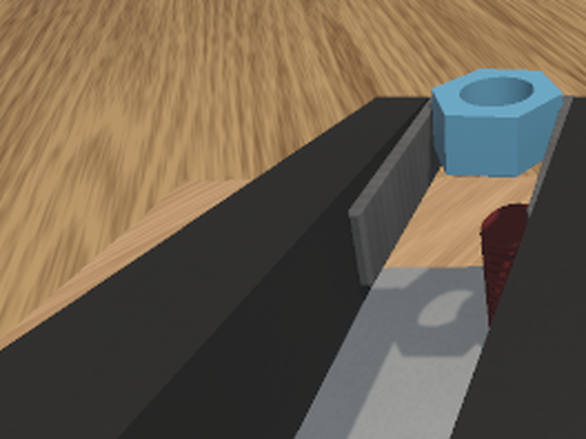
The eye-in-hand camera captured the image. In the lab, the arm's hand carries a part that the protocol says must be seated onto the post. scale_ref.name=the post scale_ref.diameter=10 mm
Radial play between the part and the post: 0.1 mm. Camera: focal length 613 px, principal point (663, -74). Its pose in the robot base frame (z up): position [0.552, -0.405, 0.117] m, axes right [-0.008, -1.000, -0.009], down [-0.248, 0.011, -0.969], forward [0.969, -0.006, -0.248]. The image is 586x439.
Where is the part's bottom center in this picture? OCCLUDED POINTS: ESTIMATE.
(497, 147)
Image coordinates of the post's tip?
(511, 223)
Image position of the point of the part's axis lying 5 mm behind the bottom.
(497, 114)
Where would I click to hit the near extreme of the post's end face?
(513, 244)
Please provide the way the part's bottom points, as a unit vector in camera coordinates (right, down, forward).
[-0.04, 0.99, 0.14]
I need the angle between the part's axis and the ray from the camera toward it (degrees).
62°
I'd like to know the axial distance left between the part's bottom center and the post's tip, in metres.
0.0165 m
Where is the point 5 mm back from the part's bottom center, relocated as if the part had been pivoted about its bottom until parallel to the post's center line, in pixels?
(494, 116)
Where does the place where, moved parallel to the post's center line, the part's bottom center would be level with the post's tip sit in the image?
(505, 243)
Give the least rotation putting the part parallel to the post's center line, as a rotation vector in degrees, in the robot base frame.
[-3, -6, 0]
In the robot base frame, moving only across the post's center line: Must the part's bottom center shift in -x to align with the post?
No
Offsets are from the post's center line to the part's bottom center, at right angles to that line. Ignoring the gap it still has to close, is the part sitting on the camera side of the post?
Yes
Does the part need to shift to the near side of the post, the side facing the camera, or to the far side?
far
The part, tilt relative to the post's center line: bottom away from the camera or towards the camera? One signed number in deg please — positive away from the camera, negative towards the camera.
-5
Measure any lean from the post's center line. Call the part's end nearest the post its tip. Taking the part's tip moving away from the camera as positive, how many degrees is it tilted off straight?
-5°
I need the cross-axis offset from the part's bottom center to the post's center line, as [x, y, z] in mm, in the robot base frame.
[4.3, 0.1, 0.0]
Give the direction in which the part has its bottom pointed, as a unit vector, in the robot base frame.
[-0.11, 0.05, -0.99]
